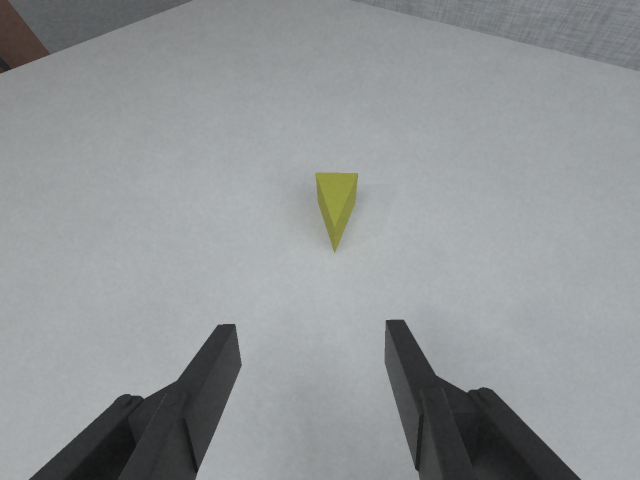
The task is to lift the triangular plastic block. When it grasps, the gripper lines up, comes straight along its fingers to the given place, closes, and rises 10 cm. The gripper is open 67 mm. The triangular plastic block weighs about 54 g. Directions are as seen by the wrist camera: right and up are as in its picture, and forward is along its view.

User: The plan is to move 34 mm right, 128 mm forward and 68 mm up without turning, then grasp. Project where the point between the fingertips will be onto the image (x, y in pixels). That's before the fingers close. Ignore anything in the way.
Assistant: (352, 218)

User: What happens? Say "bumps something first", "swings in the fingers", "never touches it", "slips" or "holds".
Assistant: holds

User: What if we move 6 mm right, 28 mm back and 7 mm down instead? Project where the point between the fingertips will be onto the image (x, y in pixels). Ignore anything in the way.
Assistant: (324, 393)

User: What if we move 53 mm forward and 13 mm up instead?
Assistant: (313, 292)

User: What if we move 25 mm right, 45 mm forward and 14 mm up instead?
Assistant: (353, 293)

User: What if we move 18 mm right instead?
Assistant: (351, 343)

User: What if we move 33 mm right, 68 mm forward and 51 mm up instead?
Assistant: (360, 234)

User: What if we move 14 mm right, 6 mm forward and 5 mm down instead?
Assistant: (339, 349)

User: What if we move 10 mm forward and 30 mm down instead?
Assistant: (311, 396)

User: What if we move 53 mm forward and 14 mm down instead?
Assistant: (313, 334)
